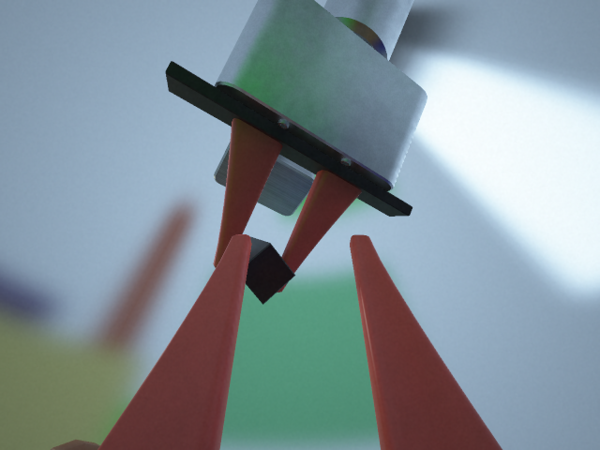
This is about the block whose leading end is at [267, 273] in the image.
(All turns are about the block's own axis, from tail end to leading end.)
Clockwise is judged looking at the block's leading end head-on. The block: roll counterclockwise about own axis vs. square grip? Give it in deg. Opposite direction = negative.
-27.2
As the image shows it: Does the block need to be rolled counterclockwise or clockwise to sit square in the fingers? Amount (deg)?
counterclockwise, 27.2°
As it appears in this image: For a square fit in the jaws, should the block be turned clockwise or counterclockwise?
counterclockwise
